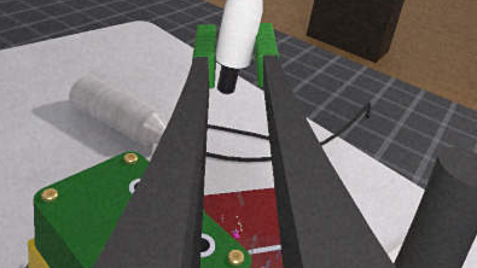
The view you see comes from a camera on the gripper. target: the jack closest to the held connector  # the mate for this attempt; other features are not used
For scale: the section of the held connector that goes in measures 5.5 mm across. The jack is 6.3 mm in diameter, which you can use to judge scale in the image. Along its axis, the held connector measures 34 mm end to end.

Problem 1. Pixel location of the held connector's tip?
[225, 91]
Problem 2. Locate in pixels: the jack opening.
[201, 245]
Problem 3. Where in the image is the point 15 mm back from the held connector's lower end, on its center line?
[235, 46]
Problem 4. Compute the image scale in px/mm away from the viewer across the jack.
2.4
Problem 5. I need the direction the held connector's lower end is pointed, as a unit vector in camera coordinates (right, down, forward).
[-0.21, 0.90, 0.39]
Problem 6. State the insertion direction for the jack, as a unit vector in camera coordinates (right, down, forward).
[-0.16, 0.90, 0.40]
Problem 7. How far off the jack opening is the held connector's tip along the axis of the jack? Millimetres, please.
62.6 mm
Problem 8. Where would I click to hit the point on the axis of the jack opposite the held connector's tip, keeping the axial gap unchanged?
[226, 92]
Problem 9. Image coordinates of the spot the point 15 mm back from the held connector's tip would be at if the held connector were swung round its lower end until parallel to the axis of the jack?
[232, 46]
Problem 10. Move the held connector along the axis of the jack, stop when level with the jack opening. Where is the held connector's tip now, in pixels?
[200, 242]
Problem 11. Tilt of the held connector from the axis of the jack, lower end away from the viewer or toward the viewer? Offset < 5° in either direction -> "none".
none
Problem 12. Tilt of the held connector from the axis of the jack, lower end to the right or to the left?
Left
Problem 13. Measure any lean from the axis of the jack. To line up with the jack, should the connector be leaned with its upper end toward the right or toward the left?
Its upper end should be leaned toward the left.
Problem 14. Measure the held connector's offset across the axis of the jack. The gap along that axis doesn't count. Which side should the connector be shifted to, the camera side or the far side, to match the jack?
The camera side, 0.9 mm.
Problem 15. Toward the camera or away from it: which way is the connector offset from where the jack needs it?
Away
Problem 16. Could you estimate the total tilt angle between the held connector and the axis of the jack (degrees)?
3°
